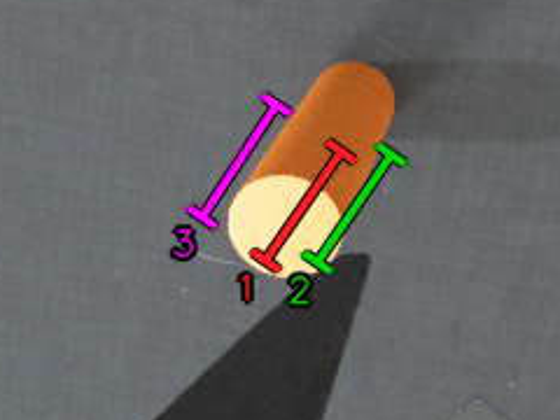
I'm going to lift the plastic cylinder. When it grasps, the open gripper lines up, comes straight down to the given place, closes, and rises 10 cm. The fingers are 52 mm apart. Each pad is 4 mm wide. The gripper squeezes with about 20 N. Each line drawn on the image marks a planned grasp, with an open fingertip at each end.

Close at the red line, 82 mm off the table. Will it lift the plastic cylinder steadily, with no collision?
Yes.
